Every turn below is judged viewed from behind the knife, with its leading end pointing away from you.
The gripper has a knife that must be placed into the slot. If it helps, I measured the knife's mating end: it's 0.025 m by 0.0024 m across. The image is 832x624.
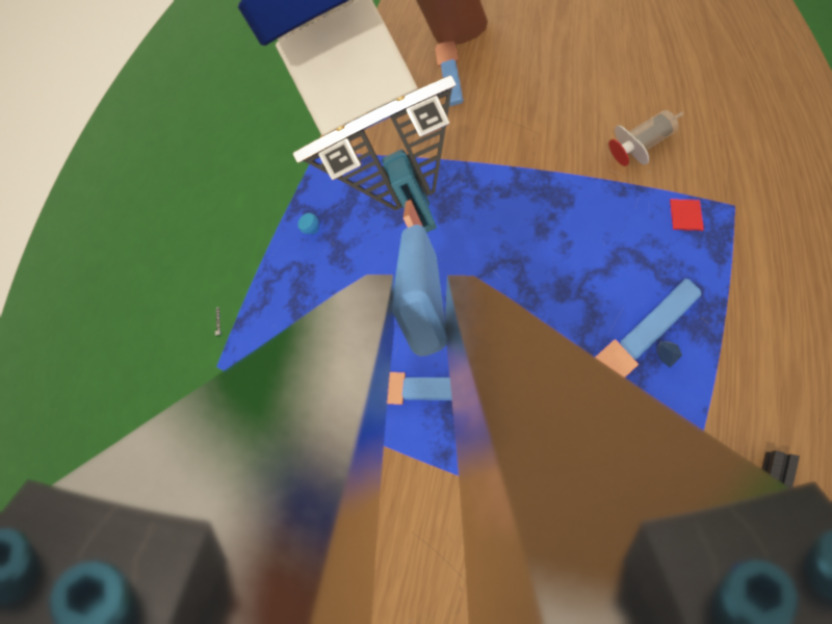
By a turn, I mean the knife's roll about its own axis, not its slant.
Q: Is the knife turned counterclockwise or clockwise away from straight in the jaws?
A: counterclockwise
